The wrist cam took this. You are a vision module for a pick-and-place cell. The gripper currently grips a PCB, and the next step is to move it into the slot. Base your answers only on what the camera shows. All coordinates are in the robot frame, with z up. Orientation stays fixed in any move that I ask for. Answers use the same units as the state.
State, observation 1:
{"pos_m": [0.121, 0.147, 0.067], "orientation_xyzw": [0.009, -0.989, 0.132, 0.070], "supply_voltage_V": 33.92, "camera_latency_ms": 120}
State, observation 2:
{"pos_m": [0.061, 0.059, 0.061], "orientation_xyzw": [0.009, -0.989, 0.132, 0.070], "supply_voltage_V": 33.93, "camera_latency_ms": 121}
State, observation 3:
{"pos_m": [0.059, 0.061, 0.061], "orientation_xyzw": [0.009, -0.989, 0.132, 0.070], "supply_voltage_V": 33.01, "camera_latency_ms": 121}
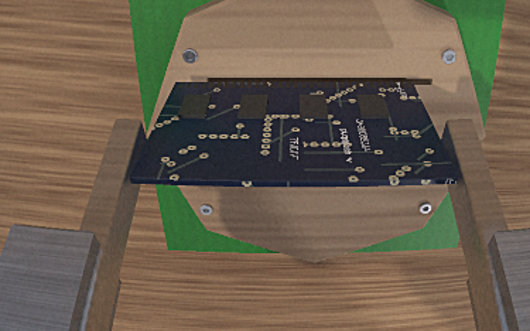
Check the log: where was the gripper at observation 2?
[0.061, 0.059, 0.061]

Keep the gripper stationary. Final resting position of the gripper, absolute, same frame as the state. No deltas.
[0.059, 0.061, 0.061]
